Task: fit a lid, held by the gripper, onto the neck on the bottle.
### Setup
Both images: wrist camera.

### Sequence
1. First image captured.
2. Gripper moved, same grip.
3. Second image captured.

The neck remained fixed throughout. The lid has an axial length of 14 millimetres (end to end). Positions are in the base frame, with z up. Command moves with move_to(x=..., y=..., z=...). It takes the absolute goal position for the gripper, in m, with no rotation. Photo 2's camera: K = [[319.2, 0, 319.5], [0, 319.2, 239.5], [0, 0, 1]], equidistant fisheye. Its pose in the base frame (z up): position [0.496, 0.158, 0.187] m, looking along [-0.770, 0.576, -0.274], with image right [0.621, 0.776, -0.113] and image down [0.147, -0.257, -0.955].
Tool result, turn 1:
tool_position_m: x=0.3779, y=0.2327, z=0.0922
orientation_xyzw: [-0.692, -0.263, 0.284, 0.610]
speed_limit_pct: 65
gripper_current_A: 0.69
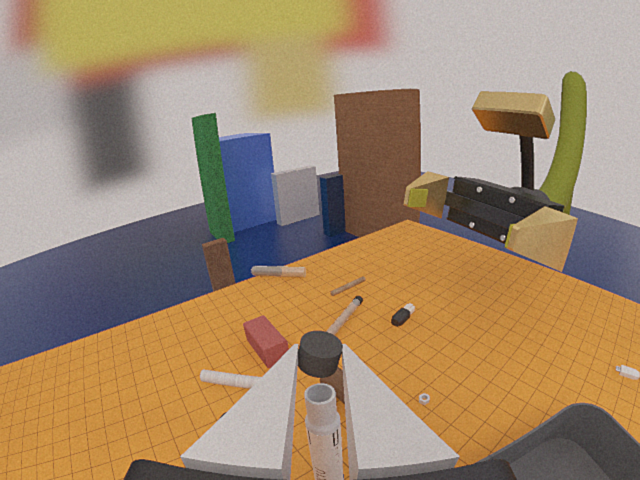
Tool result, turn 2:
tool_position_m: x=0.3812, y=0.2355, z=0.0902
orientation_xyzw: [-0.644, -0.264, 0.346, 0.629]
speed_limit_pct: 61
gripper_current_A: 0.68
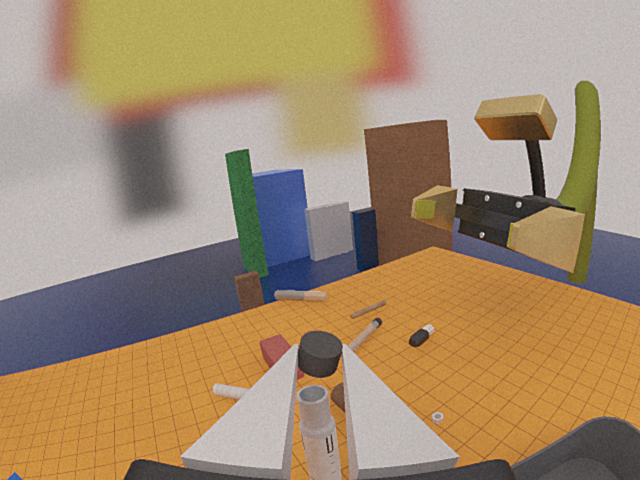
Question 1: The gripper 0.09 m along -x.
move_to(x=0.2912, y=0.2355, z=0.0902)
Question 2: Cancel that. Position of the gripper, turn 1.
x=0.3779, y=0.2327, z=0.0922
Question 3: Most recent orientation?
[-0.644, -0.264, 0.346, 0.629]
